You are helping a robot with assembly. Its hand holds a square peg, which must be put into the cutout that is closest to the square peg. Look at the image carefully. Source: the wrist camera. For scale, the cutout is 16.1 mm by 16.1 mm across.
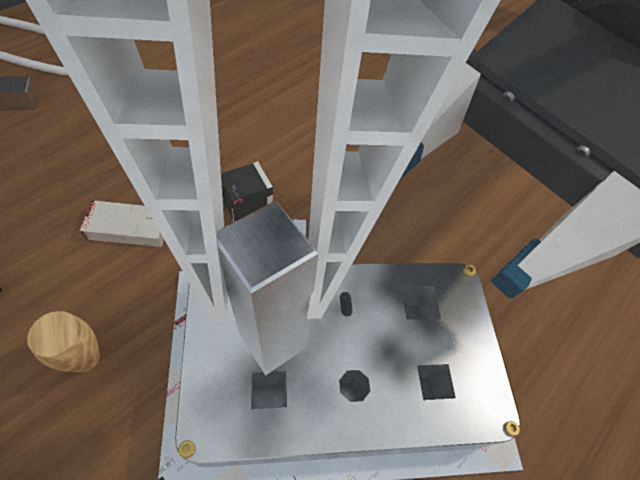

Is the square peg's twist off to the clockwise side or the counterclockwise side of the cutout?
counterclockwise
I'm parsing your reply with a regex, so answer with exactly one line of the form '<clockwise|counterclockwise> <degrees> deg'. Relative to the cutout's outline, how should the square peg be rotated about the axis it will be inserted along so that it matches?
clockwise 32 deg
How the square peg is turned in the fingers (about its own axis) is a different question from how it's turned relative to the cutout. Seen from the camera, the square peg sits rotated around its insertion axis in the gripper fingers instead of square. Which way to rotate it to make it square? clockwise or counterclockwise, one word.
clockwise
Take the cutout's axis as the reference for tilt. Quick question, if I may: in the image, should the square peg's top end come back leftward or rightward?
It should come back 3° rightward.
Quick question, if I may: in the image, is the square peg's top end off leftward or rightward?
It is off 3° leftward.
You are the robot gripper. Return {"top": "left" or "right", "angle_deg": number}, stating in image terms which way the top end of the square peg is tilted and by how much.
{"top": "left", "angle_deg": 3}
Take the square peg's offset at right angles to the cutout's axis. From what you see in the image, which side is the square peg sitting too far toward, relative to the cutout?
The right
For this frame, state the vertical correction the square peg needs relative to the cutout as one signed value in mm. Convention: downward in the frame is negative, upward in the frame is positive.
-1.5 mm
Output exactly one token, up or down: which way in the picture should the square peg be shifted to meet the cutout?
down
